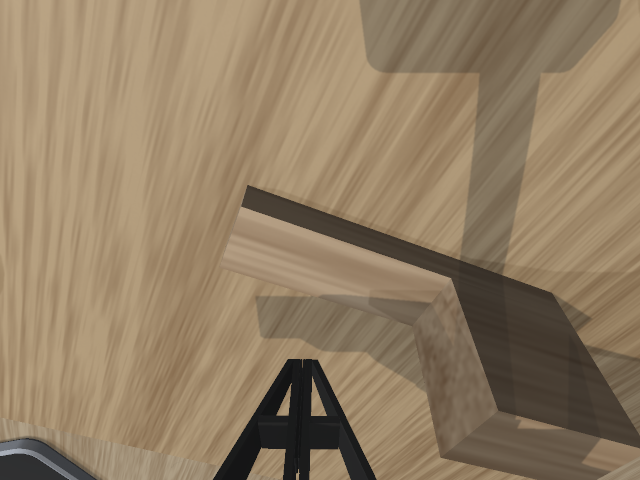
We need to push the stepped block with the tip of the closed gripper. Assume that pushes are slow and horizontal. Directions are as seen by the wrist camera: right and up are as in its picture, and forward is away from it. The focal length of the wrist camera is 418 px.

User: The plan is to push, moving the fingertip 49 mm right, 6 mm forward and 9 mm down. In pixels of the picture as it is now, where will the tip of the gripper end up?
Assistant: (472, 391)

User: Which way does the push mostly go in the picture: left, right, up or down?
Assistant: right

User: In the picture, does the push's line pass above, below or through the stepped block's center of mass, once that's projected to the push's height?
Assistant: Through it

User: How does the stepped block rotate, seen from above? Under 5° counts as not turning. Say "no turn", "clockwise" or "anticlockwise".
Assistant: no turn
